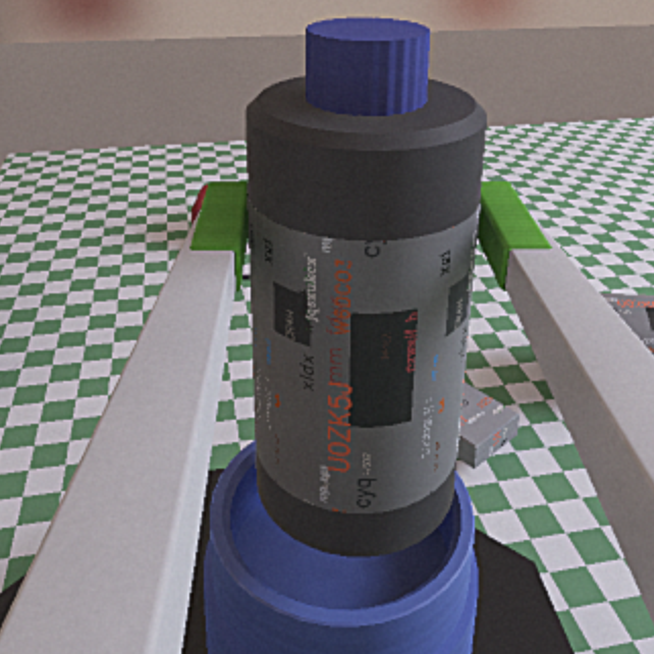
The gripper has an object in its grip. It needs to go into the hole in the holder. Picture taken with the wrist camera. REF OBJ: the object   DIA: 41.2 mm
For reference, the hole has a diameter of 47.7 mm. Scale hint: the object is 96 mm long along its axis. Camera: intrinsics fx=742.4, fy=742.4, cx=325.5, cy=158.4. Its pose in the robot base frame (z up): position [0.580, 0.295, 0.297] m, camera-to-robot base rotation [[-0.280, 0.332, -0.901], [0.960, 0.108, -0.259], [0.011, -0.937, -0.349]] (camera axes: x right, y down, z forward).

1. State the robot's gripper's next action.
Shift the object 0.0027 m left. Then push it straight in.

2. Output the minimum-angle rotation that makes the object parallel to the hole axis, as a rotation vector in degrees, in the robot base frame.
[0, 0, 0]

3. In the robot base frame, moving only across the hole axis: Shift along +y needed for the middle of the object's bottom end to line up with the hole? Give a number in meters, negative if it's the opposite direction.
-0.0026

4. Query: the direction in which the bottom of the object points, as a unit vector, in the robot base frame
[-0.01, 0.00, -1.00]

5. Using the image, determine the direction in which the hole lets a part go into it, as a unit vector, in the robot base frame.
[0.00, 0.00, -1.00]

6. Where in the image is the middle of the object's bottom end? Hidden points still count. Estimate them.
[354, 480]

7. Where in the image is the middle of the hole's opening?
[341, 502]

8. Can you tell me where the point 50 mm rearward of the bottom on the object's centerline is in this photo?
[360, 272]

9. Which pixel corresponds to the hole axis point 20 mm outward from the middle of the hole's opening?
[343, 426]

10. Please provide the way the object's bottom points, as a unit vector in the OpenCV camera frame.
[-0.01, 0.94, 0.35]

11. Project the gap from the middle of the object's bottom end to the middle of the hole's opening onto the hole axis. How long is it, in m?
0.0062 m

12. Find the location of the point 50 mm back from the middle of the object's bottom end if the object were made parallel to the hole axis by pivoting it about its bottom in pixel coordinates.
[361, 271]

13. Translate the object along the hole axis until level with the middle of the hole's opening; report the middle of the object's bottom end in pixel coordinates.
[354, 503]
